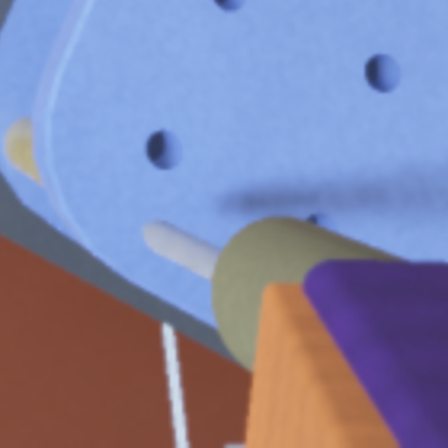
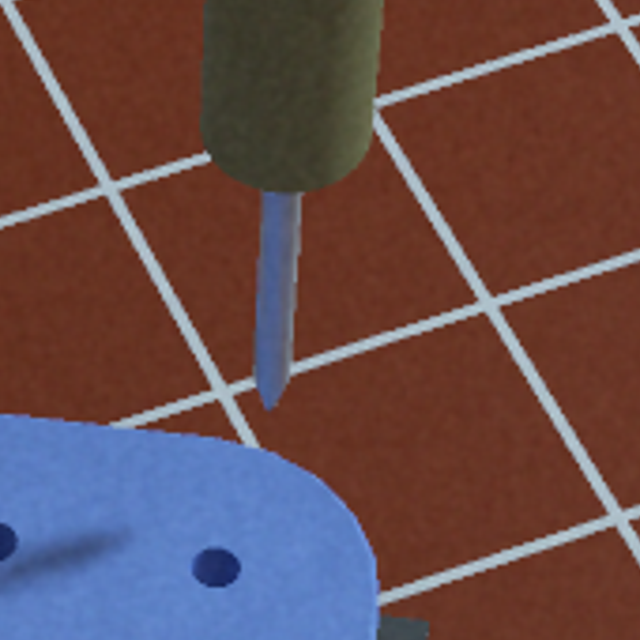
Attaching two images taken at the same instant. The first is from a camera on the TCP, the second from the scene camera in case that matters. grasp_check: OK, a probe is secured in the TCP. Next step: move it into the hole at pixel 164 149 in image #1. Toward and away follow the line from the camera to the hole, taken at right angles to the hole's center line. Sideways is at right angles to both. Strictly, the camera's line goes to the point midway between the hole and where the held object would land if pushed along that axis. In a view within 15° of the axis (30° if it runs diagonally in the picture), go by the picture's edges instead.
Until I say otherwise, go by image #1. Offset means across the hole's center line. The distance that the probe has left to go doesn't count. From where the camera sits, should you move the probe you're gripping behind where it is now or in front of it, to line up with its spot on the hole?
Behind
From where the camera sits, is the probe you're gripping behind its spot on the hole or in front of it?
In front
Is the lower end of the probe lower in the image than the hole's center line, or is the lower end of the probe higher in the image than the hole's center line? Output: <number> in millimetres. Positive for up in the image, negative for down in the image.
-6.0
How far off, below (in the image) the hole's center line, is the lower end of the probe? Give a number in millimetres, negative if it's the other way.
+6.0
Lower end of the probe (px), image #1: (143, 228)
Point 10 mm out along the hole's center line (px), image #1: (209, 170)
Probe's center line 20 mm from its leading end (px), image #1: (247, 279)
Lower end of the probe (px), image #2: (269, 409)
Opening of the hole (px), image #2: (215, 567)
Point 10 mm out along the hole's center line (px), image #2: (219, 468)
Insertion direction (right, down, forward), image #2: [0.03, 0.58, 0.81]
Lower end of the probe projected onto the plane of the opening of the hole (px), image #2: (265, 494)
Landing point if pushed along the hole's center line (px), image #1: (108, 206)
